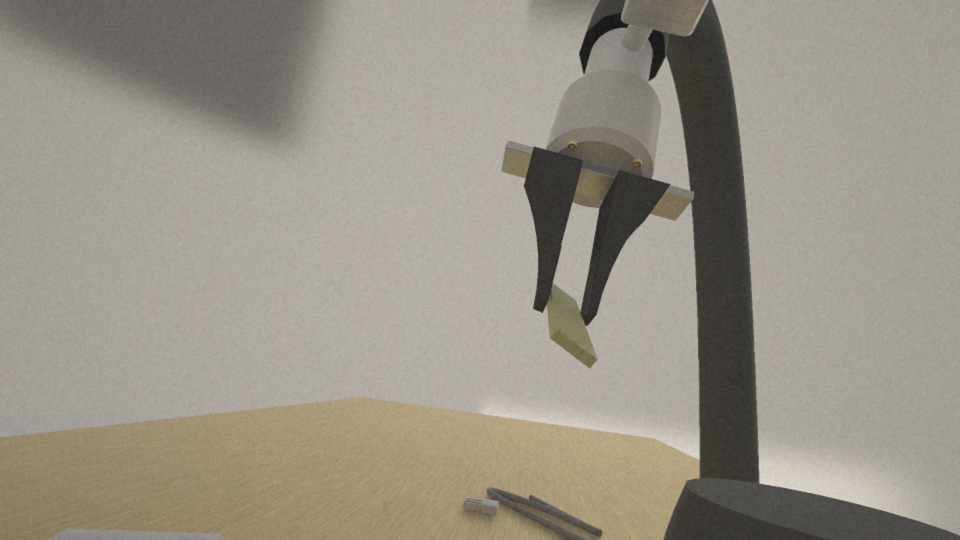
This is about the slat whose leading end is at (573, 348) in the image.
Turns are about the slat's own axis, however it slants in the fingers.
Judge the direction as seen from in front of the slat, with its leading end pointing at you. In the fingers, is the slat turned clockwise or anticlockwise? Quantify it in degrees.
Clockwise, 21°
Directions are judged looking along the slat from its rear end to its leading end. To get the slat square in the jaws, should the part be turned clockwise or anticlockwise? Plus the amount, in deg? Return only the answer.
Clockwise, 21°
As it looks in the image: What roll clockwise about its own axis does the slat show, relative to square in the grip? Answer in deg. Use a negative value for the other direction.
21
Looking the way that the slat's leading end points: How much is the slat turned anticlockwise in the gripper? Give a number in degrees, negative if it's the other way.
21
